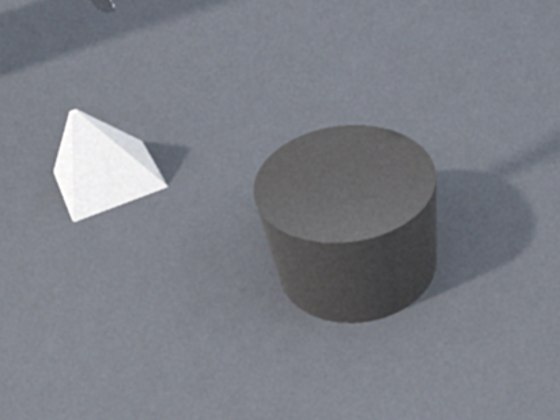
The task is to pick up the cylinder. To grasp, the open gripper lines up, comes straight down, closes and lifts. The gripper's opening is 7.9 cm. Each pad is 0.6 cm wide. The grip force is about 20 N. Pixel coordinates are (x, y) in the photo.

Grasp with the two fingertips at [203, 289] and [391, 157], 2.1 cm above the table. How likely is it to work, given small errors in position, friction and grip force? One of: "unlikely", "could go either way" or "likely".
likely
